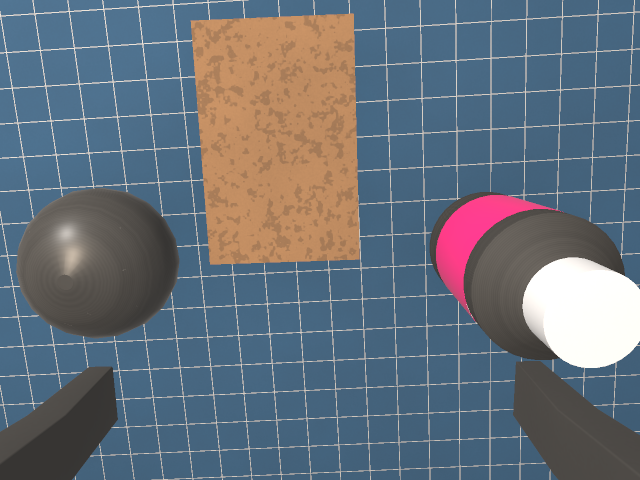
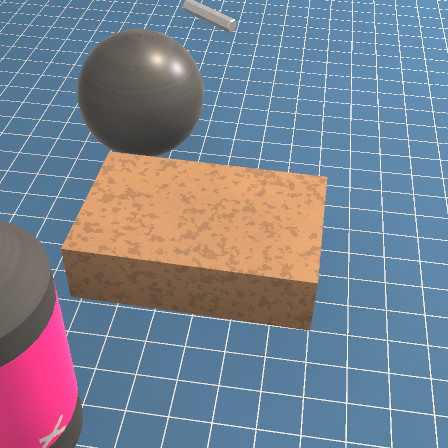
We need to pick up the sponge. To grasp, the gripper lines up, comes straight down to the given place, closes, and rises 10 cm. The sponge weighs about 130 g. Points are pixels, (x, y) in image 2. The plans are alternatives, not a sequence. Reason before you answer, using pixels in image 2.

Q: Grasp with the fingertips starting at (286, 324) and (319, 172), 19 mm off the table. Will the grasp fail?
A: Way in: clear.
The fingers overlap it by 8 mm from their tips.
Width at the pads: 62 mm
Once gripped, the pads press on it head-on.
Weight: about 130 g
Center of mass: (202, 234), 43 mm horizontally from the middle of where it's gripped
The pads can hold that.
Answer: No.

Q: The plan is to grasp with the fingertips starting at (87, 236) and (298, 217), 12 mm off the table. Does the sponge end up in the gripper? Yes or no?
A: Way in: a finger hits the sponge at (298, 180).
Answer: No

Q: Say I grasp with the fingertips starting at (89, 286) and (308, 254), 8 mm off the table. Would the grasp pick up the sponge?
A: Way in: a finger hits the sponge at (308, 211).
Answer: No.

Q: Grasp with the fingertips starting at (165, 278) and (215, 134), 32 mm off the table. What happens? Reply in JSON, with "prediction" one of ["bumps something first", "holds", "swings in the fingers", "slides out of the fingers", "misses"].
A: Way in: clear.
Between the pads: nothing. They close 5 mm short of it.
Answer: {"prediction": "misses"}

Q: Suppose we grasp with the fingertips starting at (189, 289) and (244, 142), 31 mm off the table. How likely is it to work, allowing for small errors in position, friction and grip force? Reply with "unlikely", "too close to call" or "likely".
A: Way in: clear.
Between the pads: nothing. They close 4 mm short of it.
Answer: unlikely
